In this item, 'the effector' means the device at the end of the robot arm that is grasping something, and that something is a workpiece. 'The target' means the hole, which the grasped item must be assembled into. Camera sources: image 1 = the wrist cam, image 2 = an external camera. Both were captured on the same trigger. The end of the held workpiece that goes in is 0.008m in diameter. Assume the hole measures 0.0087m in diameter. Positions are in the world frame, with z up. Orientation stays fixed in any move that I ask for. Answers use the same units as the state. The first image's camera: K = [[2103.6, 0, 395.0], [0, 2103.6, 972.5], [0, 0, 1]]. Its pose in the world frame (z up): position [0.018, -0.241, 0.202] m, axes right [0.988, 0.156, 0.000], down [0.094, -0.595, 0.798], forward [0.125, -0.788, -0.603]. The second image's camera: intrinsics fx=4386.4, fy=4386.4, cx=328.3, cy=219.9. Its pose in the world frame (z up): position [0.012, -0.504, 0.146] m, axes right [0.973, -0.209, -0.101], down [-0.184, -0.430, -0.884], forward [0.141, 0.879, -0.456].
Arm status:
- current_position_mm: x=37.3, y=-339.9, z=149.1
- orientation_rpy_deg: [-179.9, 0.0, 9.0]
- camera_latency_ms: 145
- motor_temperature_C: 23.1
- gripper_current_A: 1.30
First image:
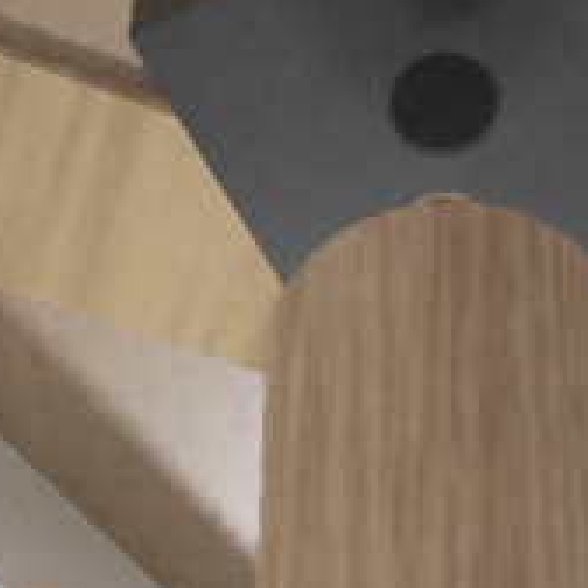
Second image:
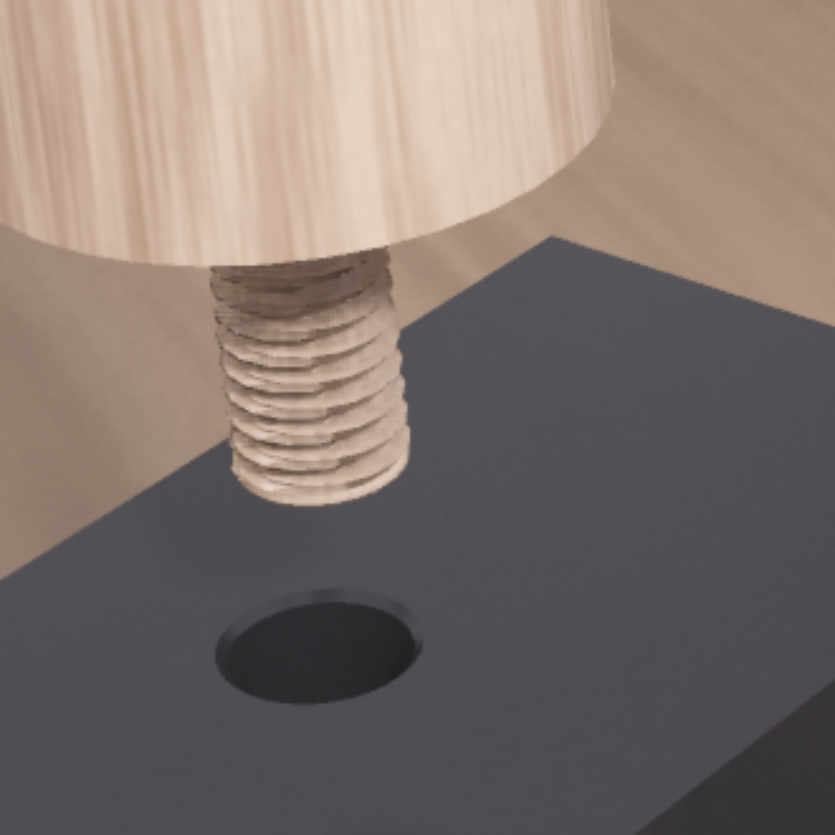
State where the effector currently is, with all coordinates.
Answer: x=37.3, y=-339.9, z=149.1
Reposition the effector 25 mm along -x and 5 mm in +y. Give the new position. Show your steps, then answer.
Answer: Now at x=37.3, y=-339.9, z=149.1
Move by x=-25.0, y=5.0, z=0.0
x: 37.3 - 25.0 = 12.3
y: -339.9 + 5.0 = -334.9
z: 149.1 + 0.0 = 149.1
=> x=12.3, y=-334.9, z=149.1
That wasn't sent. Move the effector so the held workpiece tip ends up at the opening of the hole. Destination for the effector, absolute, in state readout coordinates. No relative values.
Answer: x=36.8, y=-335.8, z=137.2
